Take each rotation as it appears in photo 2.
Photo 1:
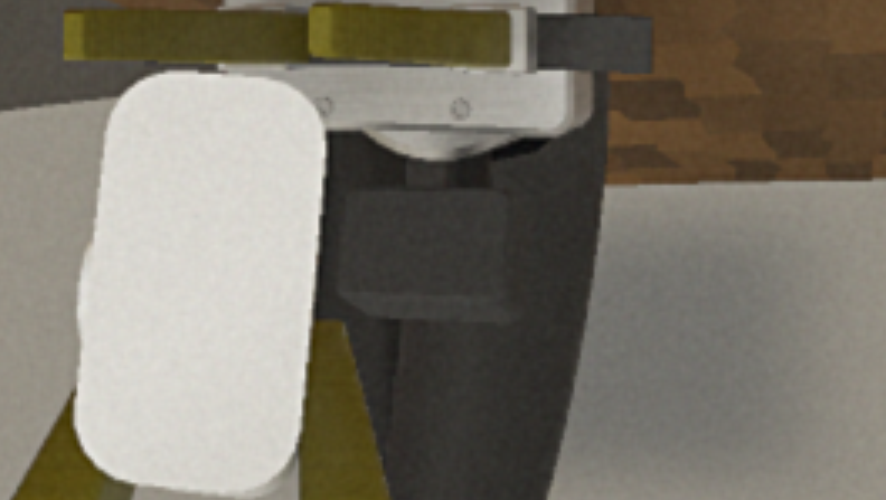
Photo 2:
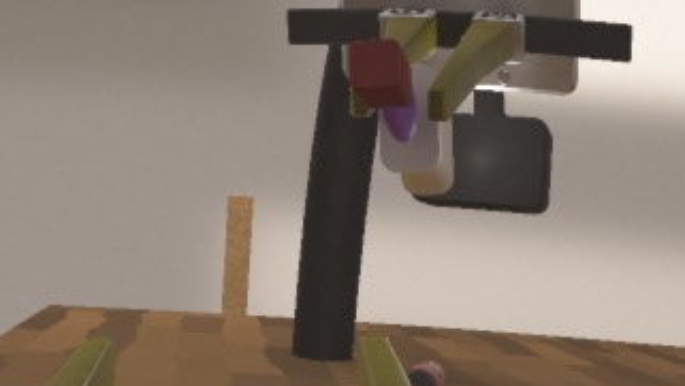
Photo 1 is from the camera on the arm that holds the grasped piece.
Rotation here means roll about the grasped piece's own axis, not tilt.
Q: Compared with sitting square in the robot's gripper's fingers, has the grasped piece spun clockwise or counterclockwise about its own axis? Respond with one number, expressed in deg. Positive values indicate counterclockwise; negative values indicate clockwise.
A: 6
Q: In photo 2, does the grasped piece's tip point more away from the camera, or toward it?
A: toward
